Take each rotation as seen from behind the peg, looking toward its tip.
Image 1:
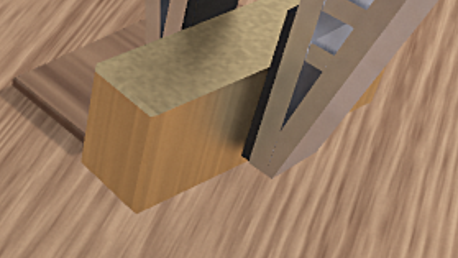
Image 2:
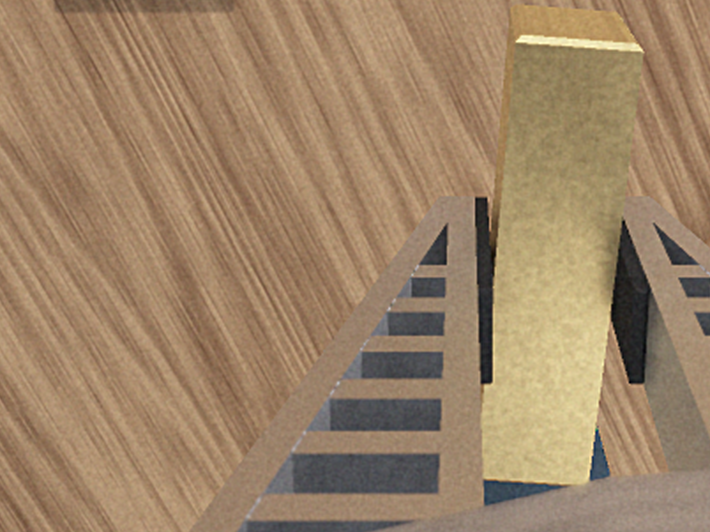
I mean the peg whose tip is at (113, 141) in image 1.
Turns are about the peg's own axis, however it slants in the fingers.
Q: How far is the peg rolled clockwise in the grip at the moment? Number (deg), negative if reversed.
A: 1

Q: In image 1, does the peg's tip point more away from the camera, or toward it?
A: toward
